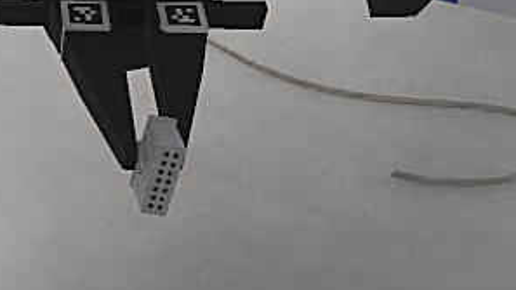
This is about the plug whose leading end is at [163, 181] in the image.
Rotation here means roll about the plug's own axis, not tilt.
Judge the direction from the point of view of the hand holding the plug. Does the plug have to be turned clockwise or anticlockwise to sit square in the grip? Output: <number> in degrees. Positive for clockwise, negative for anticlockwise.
10

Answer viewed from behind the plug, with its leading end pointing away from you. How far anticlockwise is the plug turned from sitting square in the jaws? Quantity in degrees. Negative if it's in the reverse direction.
10

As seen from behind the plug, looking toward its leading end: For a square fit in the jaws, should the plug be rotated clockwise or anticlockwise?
clockwise

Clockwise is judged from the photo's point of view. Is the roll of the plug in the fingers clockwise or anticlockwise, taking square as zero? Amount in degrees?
10 degrees clockwise
